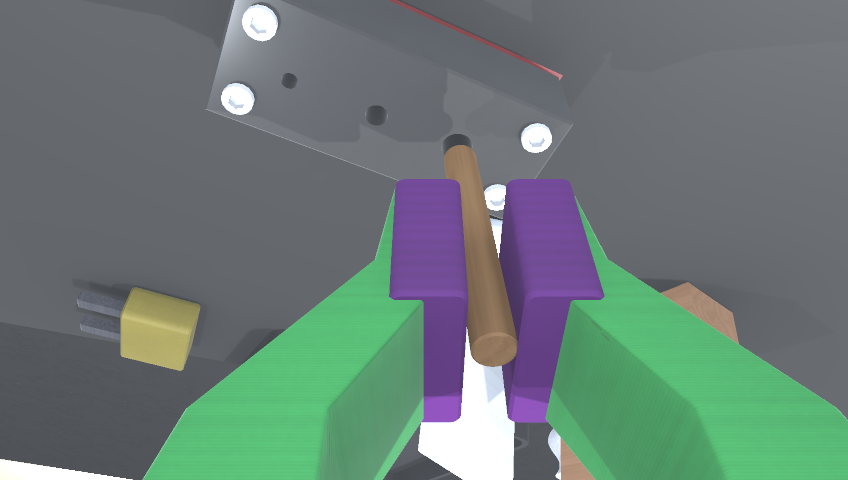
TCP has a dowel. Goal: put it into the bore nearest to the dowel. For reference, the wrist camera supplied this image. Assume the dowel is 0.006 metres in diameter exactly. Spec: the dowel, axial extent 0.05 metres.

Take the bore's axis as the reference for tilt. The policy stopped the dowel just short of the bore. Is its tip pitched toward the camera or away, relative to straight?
Its tip is pitched away from the camera.
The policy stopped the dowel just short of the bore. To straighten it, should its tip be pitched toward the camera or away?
Its tip should be pitched toward the camera.
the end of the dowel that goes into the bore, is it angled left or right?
left
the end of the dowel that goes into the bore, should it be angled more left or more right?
right
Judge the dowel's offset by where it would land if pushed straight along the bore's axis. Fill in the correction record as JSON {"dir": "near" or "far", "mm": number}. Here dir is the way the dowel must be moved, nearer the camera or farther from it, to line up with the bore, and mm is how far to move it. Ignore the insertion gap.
{"dir": "far", "mm": 3}
